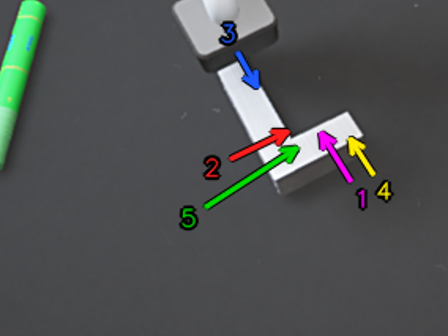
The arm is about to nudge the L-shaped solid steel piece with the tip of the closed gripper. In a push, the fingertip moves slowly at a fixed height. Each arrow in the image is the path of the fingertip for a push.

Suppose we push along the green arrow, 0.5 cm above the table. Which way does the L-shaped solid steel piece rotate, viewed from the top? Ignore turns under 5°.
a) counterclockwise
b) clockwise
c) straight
a
